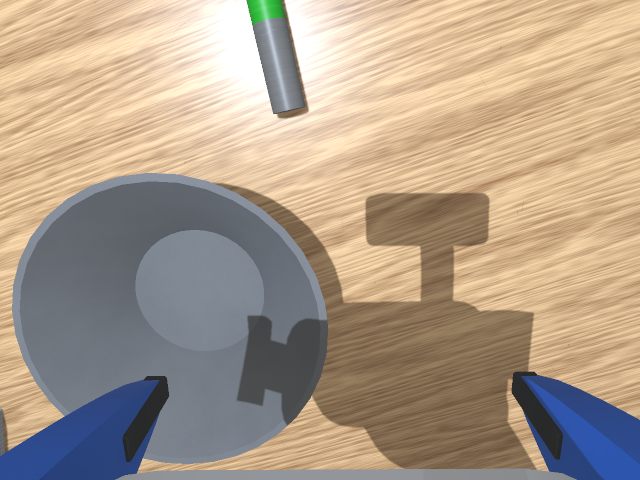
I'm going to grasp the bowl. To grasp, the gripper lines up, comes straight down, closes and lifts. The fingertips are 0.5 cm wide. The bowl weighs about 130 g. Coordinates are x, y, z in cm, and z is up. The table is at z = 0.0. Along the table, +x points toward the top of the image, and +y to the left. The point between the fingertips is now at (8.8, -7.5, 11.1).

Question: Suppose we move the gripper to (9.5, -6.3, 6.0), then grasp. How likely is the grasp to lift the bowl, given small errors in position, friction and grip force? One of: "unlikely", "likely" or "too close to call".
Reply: unlikely

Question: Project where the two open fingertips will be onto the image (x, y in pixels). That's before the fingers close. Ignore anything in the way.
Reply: (180, 301) and (436, 297)
